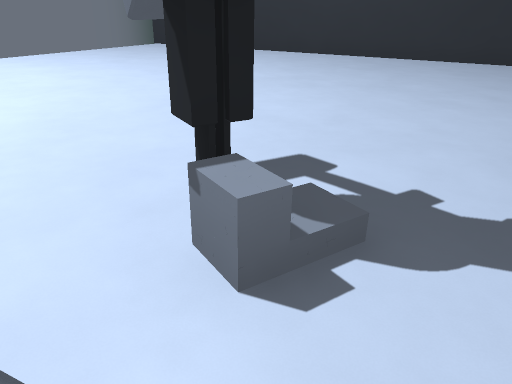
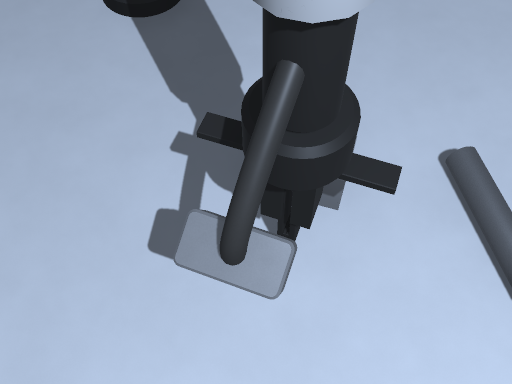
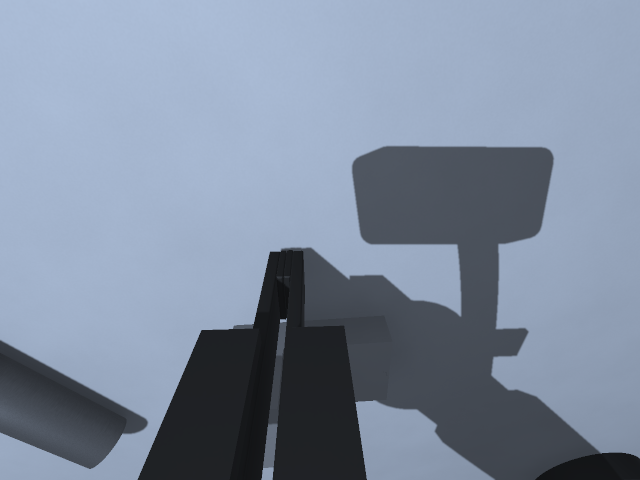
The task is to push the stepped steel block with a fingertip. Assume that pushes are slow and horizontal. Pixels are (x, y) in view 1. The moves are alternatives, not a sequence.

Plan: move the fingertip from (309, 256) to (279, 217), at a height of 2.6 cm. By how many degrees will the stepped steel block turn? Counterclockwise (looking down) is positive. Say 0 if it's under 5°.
0

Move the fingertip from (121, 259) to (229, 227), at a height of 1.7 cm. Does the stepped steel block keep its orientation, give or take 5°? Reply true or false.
true

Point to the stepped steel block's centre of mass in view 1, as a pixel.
(265, 219)

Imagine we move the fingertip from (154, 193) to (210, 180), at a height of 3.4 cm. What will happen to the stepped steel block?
It slides, and turns clockwise by about 10° (seen from above).

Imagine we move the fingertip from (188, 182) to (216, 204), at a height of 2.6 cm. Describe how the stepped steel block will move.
It slides, and turns counterclockwise by about 25° (seen from above).

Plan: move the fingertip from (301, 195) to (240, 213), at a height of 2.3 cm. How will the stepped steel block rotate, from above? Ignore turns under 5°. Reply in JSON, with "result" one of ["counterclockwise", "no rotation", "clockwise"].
{"result": "no rotation"}

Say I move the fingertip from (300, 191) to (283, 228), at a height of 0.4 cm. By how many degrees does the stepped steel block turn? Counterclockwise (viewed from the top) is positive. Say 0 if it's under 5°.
-32

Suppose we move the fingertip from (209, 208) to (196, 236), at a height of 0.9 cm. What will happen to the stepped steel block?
It slides, and turns counterclockwise by about 30° (seen from above).

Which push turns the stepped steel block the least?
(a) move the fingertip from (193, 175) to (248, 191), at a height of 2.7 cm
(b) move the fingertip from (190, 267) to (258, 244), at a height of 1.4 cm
(a)

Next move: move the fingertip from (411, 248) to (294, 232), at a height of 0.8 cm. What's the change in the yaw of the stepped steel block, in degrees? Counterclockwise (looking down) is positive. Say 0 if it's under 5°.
28

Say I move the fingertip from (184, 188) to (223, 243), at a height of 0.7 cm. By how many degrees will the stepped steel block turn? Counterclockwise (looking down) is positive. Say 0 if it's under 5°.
27

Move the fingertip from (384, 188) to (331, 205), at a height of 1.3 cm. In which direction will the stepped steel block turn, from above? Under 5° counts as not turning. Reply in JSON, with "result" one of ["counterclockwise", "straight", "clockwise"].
{"result": "straight"}
